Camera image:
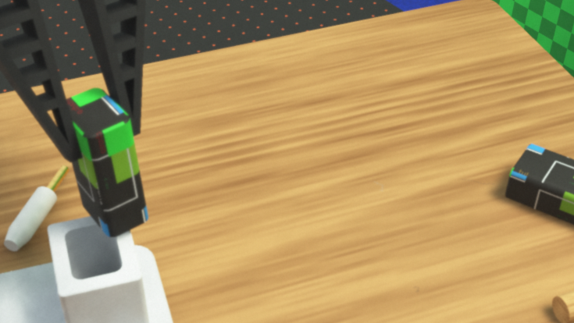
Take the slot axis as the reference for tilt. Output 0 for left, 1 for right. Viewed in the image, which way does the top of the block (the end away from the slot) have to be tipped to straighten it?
1
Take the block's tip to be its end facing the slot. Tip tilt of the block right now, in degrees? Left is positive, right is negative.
-2°
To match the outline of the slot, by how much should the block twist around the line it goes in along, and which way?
Clockwise, 18°.
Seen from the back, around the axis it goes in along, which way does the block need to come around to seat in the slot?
Clockwise
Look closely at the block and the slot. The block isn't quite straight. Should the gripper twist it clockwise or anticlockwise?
clockwise
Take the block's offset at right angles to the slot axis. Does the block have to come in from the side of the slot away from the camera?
Yes
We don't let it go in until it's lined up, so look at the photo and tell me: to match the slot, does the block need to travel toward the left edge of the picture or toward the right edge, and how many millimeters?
Toward the left edge, 10.0 mm
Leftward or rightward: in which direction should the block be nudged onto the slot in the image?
Leftward
